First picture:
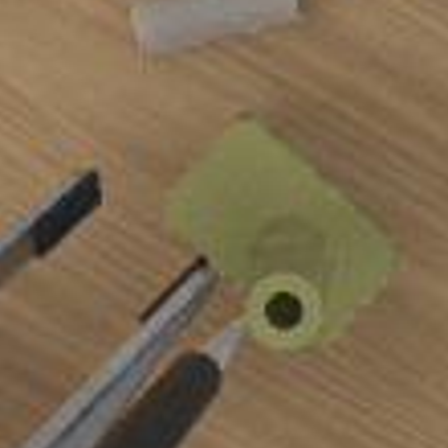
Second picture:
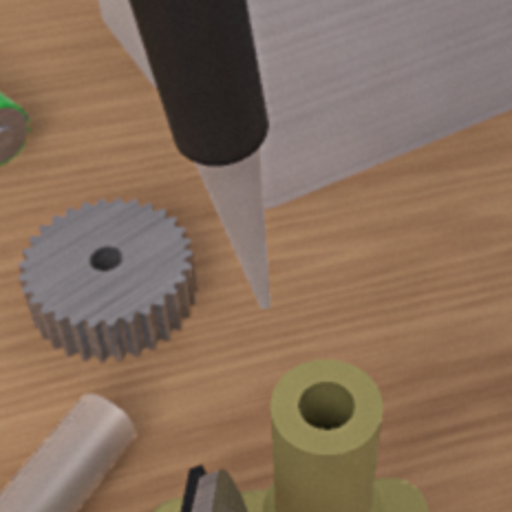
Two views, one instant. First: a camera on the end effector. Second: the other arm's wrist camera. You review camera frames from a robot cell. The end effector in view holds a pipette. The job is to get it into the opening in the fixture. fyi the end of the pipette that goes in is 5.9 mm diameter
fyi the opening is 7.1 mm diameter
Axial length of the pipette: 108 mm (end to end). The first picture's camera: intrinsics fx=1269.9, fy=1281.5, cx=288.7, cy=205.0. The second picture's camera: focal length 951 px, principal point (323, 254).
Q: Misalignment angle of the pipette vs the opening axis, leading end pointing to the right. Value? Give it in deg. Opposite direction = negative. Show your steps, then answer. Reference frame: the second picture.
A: Leading end at (264, 304)
30 mm back along its center line: (218, 118)
If it were straight, that would be at (253, 74)
The difference has a component of 33.4 px to the left
At about 12.48 px/mm, that's 33.4 / 12.48 = 2.7 mm
Its tail end leans asin(2.7 / 30) = 5° that way, so its leading end points to the right
Answer: 5
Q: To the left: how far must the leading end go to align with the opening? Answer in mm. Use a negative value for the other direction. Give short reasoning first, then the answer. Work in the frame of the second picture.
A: Leading end at (264, 304), opening at (326, 405)
Gap along the axis ≈ 22.2 mm
Pushed straight in, it lands at (270, 417)
Its miss has a component of 56.5 px to the left
Scale that way ≈ 8.1 px/mm
Offset = 56.5 / 8.1 = 7.0 mm
Answer: -7.0
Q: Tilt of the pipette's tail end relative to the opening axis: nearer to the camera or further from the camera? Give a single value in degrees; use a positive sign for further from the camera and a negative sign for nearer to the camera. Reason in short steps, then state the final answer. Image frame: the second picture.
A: Leading end at (264, 304)
30 mm back along its center line: (218, 118)
If it were straight, that would be at (253, 74)
The difference has a component of 38.8 px nearer to the camera
At about 7.93 px/mm, that's 38.8 / 7.93 = 4.9 mm
Its tail end leans asin(4.9 / 30) = 9° that way, so its leading end points further from the camera
Answer: -9
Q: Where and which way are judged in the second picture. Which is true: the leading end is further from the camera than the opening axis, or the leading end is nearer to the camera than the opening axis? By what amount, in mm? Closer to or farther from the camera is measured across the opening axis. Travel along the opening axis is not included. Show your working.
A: The second picture: leading end at (264, 304), opening at (326, 405)
The first picture: leading end at (244, 319), opening at (284, 311)
Let g be the gap along the axis, d the offset away from the second picture's camera, and s the offset to the right in the second picture
s ≈ -7.0 mm
In the second picture it looks 10.3 mm out along the axis: 0.54 g + 0.84 d + 0.05 s = 10.3
In the first picture it looks 2.0 mm out along the axis: 0.23 g - 0.73 d + 0.64 s = 2.0
Solving: g = 22.5 mm, d = -1.8 mm
Answer: 1.8 mm nearer
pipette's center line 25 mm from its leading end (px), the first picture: (203, 368)
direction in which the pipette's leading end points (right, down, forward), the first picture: [0.20, -0.19, 0.96]
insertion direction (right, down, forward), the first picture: [0.02, -0.15, 0.99]
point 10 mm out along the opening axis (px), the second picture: (328, 358)
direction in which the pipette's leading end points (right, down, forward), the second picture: [0.07, 0.53, 0.84]
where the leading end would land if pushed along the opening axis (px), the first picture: (250, 289)
